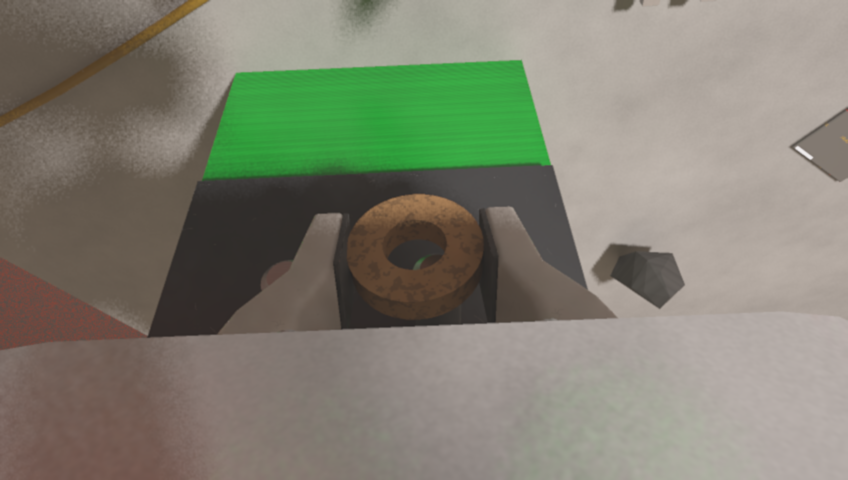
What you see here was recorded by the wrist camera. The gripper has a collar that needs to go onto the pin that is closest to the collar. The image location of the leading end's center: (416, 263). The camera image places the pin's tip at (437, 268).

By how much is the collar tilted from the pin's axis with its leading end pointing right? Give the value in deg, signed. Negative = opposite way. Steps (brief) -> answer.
Leading end at (416, 263)
10 mm back along its center line: (413, 235)
If it were straight, that would be at (415, 235)
The difference has a component of 1.8 px left
At about 4.55 px/mm, that's 1.8 / 4.55 = 0.4 mm
Its rear end leans asin(0.4 / 10) = 2° that way, so its leading end points right
=> +2
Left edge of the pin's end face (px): (419, 269)
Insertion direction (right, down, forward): [0.03, 0.65, 0.76]
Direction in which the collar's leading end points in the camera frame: [0.06, 0.64, 0.76]
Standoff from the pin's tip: 2.3 mm
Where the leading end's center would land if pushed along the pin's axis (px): (417, 269)
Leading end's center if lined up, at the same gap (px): (437, 262)
